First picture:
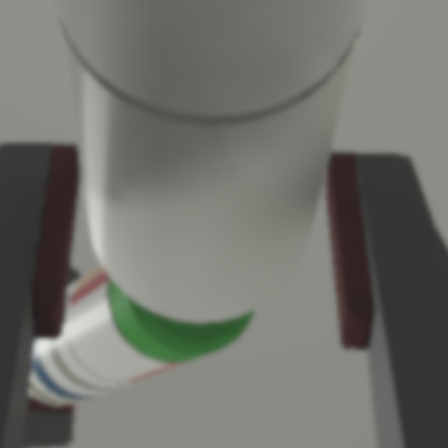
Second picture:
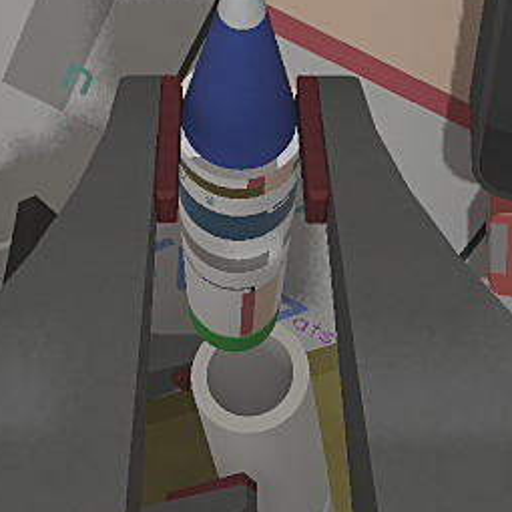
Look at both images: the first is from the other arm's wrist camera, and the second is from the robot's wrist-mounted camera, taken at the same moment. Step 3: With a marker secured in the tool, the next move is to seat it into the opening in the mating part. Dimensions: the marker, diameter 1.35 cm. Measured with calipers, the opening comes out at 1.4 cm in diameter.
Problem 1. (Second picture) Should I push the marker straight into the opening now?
Not yet. Swing the marker's tail end 4.5 deg left and 17.6 deg away from the camera, pivoting on its leading end. Then slide it straight in.
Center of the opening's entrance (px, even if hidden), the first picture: [200, 209]
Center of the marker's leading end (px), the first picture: [196, 280]
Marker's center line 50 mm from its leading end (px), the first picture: [84, 342]
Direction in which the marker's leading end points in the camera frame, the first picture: [0.27, -0.42, -0.87]
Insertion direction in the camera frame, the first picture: [-0.01, -0.57, -0.82]
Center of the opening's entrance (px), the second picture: [249, 372]
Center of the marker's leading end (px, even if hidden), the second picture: [233, 305]
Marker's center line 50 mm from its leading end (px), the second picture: [237, 169]
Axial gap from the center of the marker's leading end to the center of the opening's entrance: 19 mm
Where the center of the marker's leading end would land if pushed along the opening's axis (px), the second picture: [249, 373]
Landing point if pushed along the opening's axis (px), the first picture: [199, 209]
